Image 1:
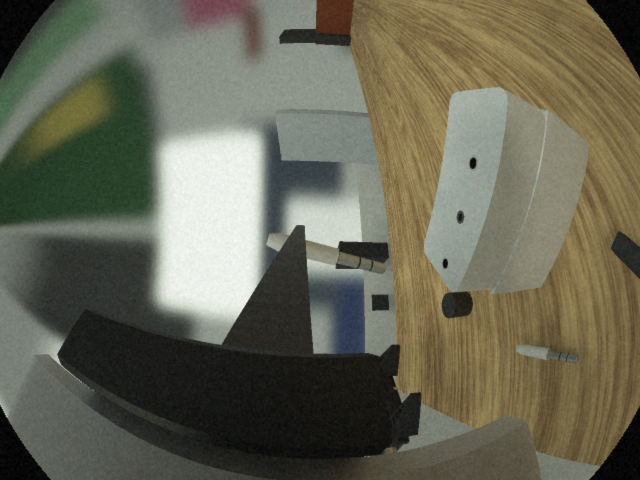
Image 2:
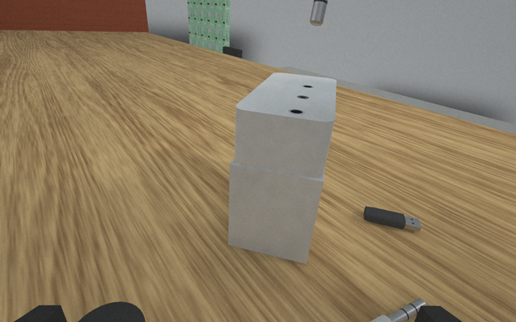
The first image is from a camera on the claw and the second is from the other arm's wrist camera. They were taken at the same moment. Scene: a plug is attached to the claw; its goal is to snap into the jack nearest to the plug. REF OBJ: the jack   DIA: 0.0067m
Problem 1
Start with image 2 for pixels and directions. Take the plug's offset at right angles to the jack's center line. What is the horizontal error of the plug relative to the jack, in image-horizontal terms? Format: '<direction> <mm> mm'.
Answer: right 3.5 mm
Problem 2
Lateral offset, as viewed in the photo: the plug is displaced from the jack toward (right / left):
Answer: Right
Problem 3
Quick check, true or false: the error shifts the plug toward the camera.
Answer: True
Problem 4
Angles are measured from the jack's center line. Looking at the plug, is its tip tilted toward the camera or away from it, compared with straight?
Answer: toward
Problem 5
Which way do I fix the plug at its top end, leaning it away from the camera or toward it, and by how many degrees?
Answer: Toward the camera, 16.3°
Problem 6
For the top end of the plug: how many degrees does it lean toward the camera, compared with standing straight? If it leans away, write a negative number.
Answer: -16.3°
